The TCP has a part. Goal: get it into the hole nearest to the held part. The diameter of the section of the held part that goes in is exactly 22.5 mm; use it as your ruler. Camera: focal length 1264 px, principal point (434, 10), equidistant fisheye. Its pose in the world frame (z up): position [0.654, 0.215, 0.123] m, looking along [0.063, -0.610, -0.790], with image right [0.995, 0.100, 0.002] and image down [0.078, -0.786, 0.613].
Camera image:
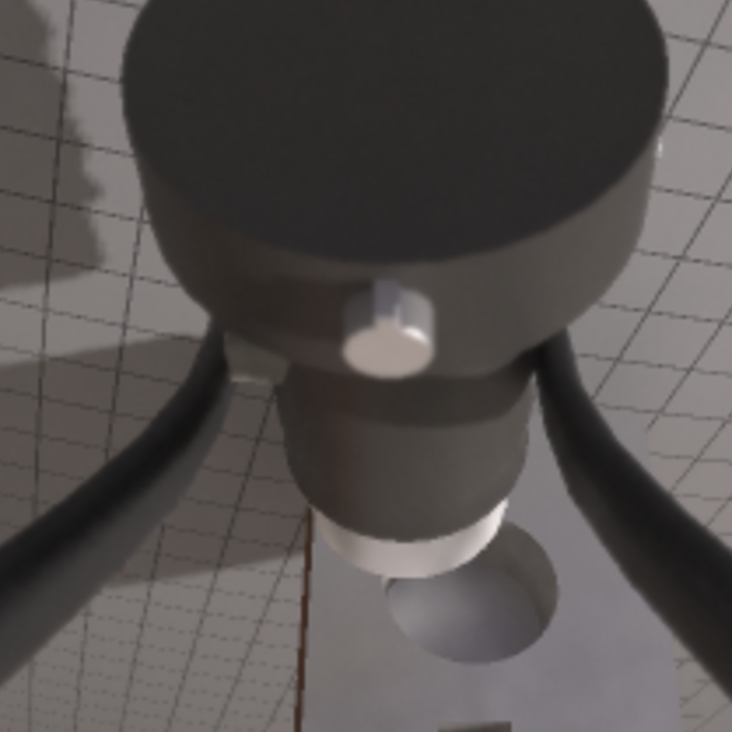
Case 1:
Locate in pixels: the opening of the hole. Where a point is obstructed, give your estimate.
(471, 585)
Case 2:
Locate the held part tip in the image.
(408, 495)
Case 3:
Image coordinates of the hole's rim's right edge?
(557, 602)
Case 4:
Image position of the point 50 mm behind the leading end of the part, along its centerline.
(398, 216)
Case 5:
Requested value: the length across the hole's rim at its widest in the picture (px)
175 px
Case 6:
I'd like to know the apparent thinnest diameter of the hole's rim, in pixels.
150 px
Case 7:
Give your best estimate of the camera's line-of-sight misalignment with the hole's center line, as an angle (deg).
27.1°
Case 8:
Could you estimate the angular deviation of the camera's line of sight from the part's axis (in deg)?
28.0°
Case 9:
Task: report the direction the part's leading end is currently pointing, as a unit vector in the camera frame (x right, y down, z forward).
[0.00, 0.77, 0.64]
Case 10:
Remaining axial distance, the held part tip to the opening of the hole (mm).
25.5 mm
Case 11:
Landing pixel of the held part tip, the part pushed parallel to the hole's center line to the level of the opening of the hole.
(391, 589)
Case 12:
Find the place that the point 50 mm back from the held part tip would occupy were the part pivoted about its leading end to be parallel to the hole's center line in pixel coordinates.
(458, 200)
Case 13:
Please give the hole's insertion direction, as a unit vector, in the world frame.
[0.00, -1.00, 0.00]
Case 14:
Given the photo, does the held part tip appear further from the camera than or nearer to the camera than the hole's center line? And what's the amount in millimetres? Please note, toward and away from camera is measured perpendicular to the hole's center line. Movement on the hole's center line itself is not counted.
nearer, 3.2 mm
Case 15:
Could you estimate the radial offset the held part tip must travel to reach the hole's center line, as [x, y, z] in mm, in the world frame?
[10.5, 0.0, -1.1]
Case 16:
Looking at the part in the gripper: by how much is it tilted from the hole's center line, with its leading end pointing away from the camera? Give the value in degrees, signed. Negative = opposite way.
3.4
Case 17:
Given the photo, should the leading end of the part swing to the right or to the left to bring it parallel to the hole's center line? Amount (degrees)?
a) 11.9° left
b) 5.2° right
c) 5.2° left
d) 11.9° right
c
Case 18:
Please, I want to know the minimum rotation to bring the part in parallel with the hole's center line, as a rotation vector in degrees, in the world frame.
[-2, 0, -6]
